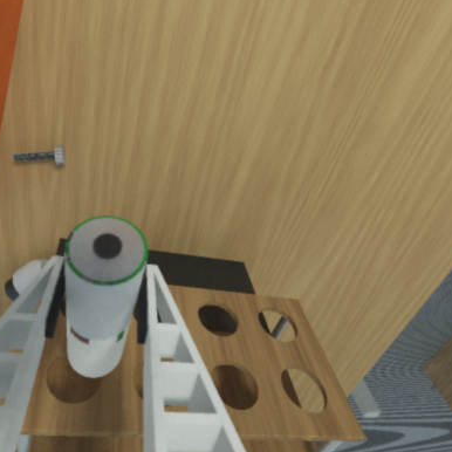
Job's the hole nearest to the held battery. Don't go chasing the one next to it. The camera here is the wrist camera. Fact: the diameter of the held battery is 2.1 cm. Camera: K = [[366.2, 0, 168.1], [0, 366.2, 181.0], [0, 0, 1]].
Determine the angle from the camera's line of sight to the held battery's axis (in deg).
20°
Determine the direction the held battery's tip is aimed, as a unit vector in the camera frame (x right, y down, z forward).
[-0.18, 0.69, 0.70]
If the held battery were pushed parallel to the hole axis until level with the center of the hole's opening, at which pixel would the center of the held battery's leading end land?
(88, 375)
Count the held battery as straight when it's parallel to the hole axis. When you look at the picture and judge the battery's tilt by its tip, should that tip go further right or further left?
The tip should go further left.
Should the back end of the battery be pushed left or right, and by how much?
Right, 3°
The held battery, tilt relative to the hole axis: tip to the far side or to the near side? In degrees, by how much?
far side, 15°
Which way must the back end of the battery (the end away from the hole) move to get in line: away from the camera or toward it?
Away from the camera
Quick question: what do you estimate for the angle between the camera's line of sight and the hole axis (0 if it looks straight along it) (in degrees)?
31°
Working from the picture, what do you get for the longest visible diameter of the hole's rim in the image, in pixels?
57 px
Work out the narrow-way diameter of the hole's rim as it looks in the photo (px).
53 px
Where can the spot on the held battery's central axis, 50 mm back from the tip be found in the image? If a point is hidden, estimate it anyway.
(102, 285)
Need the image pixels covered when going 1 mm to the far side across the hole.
2.4
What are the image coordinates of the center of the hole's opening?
(75, 375)
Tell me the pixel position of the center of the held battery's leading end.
(95, 348)
